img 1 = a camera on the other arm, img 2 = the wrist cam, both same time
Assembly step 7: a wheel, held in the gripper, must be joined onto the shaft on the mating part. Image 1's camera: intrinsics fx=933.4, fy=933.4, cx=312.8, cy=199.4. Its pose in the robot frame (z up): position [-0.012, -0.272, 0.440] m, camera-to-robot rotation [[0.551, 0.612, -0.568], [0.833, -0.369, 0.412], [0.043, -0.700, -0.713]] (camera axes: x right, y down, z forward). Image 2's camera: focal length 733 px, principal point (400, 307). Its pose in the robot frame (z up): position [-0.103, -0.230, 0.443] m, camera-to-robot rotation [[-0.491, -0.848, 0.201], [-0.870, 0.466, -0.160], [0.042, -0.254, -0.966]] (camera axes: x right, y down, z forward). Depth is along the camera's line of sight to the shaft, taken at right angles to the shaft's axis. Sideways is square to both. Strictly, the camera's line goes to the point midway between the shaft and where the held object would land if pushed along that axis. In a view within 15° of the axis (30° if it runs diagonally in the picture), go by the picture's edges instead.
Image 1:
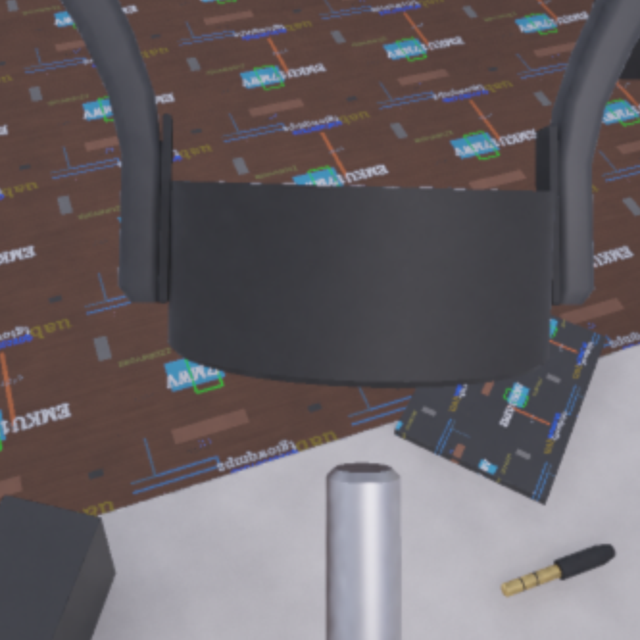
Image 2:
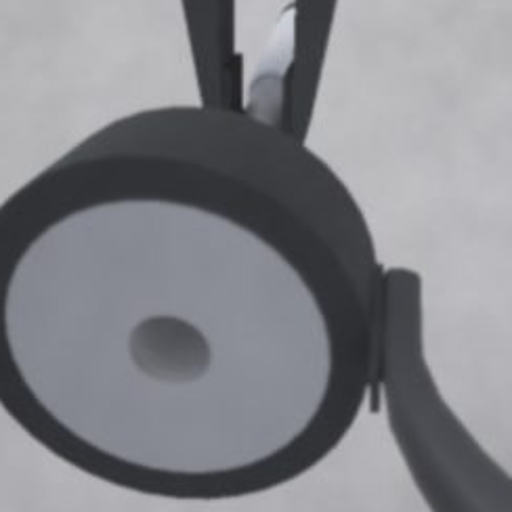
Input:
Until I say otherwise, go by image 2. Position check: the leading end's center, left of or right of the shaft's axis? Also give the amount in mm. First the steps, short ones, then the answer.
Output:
Leading end at (211, 272), shaft at (226, 221)
Gap along the axis ≈ 15.0 mm
Pushed straight on, it lands at (231, 219)
Its miss has a component of 3.7 px right
Scale that way ≈ 6.48 px/mm
Offset = 3.7 / 6.48 = 0.6 mm
Answer: Right, 0.6 mm
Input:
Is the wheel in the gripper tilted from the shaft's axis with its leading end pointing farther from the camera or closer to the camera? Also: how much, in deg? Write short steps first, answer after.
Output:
Leading end at (211, 272)
20 mm back along its center line: (171, 347)
If it were straight, that would be at (177, 364)
The difference has a component of 12.6 px closer to the camera
At about 6.13 px/mm, that's 12.6 / 6.13 = 2.1 mm
Its tail end leans asin(2.1 / 20) = 6° that way, so its leading end points farther from the camera
Answer: Farther, 6°
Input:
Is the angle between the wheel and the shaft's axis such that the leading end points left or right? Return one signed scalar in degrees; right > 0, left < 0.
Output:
4
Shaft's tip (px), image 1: (363, 467)
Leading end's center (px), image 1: (356, 348)
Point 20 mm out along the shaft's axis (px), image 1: (362, 308)
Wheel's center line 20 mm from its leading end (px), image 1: (361, 191)
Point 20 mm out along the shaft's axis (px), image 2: (198, 294)
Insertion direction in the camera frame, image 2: [0.00, -0.60, 0.80]
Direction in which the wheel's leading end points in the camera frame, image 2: [0.02, -0.50, 0.87]
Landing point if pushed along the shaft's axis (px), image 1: (357, 468)
